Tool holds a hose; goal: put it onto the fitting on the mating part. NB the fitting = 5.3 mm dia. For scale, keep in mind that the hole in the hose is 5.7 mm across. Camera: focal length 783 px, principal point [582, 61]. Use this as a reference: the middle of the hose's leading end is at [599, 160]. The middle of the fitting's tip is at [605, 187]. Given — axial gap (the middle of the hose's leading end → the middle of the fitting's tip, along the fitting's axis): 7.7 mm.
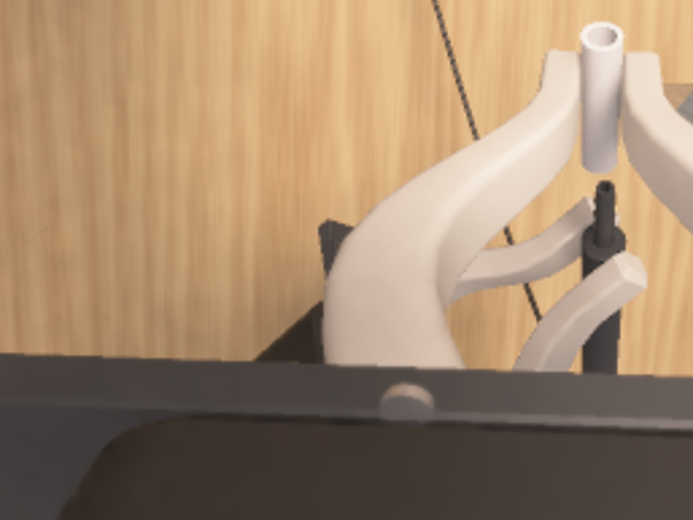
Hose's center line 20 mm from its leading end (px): [600, 97]
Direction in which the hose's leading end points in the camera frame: [0.00, 0.72, 0.70]
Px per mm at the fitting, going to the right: 4.5
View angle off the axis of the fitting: 36.8 degrees
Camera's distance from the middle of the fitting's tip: 17.8 cm
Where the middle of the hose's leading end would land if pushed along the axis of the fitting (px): [598, 181]
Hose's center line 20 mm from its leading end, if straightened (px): [600, 97]
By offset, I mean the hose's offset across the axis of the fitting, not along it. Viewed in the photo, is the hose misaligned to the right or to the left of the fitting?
Left
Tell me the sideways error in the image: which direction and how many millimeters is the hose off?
Left, 1.6 mm
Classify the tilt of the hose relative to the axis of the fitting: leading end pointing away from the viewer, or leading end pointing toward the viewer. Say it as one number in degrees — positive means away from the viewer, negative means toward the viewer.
0.0
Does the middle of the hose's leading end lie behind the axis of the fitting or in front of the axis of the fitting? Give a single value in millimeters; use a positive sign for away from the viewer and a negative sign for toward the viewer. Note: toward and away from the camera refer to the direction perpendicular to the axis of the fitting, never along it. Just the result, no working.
1.5
